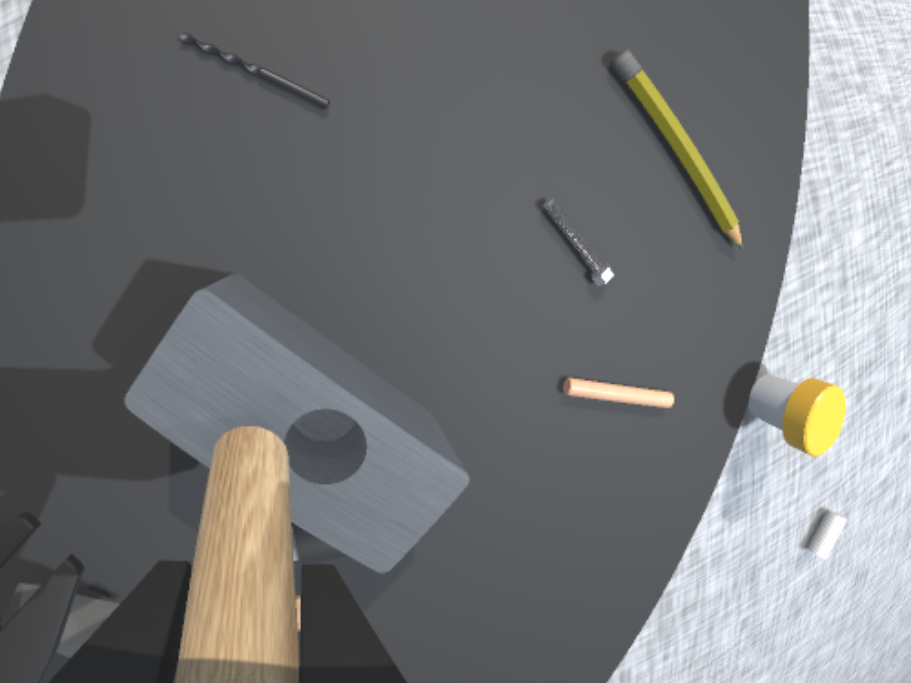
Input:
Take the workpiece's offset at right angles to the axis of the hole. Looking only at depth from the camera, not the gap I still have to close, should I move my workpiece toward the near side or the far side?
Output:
Toward the near side.
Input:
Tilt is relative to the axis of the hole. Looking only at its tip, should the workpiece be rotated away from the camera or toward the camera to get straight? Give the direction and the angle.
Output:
Away from the camera, 8°
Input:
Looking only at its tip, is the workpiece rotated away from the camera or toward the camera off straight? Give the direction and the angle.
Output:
Toward the camera, 8°
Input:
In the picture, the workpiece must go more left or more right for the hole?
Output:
More right
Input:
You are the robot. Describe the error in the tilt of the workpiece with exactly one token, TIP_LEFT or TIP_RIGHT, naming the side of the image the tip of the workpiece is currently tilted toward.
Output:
TIP_LEFT
